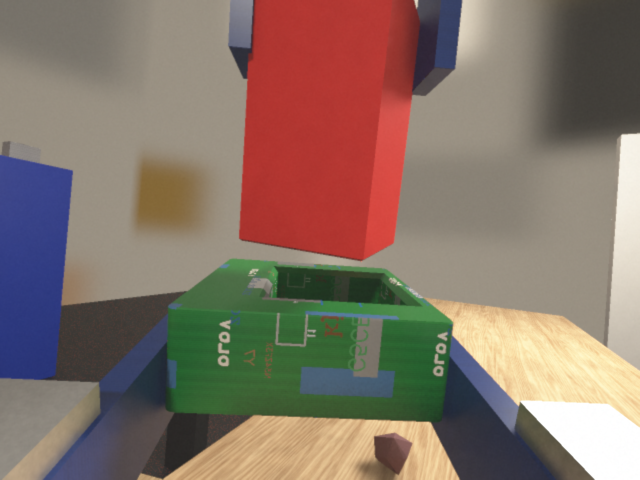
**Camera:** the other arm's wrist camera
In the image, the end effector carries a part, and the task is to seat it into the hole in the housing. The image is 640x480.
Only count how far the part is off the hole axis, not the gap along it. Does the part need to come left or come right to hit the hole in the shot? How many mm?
Right, 5 mm

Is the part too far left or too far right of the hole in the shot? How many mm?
Left, 5 mm

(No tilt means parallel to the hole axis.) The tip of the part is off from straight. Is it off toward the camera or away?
away
